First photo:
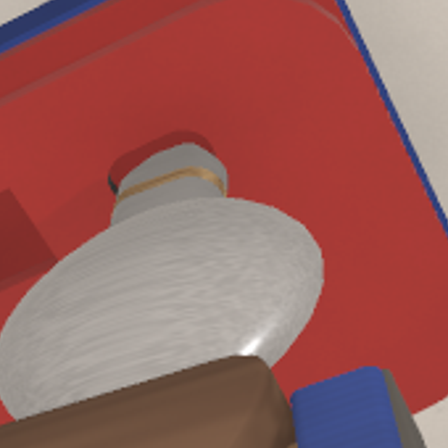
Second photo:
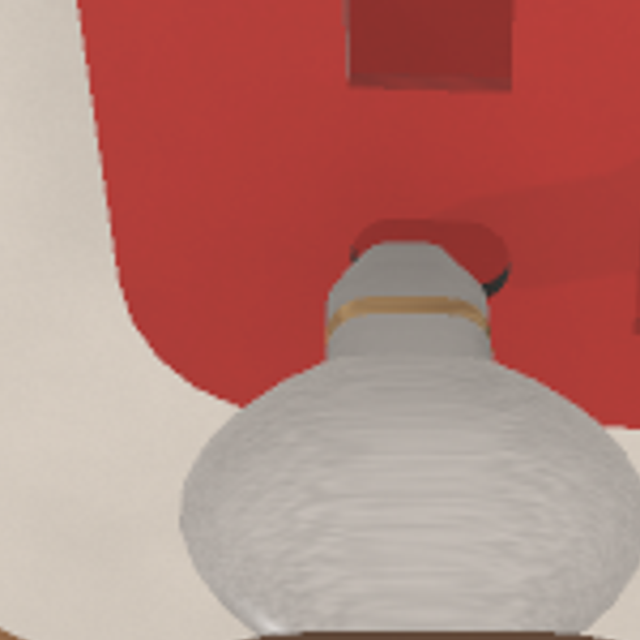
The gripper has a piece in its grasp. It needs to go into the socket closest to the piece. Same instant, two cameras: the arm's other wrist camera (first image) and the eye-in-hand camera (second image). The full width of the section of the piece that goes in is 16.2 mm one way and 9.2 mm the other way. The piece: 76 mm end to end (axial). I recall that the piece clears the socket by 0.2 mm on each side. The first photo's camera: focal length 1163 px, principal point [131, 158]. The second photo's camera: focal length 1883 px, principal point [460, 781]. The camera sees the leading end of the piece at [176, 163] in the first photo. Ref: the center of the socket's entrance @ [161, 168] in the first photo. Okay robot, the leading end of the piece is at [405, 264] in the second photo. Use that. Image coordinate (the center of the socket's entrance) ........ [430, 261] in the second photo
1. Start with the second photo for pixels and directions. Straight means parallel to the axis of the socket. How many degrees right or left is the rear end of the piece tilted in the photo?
6° right.
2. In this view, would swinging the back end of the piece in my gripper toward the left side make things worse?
No
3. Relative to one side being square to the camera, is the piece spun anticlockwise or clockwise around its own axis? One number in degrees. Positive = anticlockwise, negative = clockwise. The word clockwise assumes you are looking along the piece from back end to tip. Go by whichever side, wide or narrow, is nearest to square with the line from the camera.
-3
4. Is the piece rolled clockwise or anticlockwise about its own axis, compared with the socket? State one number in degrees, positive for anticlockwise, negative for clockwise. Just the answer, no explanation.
-2
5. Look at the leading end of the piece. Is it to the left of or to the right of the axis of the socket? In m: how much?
Left, 0.0025 m
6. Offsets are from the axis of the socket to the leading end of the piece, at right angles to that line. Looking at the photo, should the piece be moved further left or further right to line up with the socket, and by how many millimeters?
Further right, 2.5 mm
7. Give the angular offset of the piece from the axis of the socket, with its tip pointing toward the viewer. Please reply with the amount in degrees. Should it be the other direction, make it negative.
2
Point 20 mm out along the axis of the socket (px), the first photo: [166, 242]
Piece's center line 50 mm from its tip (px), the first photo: [142, 384]
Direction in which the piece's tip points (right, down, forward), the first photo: [0.11, -0.48, 0.87]
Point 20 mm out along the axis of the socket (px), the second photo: [415, 376]
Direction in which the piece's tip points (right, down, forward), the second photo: [-0.04, -0.77, 0.63]
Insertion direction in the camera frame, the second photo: [0.06, -0.73, 0.68]
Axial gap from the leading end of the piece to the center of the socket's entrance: 0.0006 m
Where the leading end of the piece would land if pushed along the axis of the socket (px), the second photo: [406, 261]
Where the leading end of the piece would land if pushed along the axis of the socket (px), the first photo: [176, 161]
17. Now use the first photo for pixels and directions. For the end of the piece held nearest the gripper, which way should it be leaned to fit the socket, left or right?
right
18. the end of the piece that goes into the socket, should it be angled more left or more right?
left
